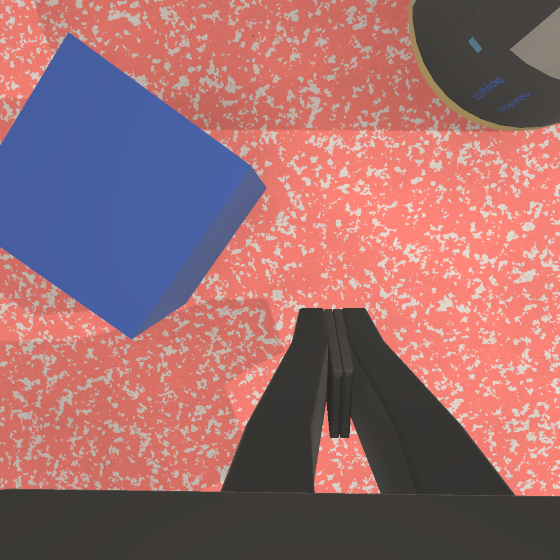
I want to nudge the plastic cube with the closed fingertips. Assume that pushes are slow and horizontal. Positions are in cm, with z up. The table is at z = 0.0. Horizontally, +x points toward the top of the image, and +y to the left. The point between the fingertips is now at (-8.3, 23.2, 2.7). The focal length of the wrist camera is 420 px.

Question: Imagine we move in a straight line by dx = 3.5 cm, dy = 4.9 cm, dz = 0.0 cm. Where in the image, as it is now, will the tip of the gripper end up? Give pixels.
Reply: (160, 214)

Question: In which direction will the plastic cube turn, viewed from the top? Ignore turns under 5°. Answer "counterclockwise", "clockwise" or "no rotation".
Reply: no rotation

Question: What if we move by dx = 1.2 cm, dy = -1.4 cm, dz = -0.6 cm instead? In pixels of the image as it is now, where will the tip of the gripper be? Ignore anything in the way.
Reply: (378, 293)

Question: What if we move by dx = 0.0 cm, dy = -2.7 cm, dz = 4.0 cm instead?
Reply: (490, 394)

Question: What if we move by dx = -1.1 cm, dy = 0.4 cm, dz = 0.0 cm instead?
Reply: (317, 375)

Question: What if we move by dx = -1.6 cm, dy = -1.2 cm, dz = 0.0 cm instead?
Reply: (372, 393)

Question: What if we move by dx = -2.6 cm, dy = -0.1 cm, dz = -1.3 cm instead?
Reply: (330, 407)

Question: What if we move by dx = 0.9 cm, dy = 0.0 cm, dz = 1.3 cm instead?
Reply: (336, 318)
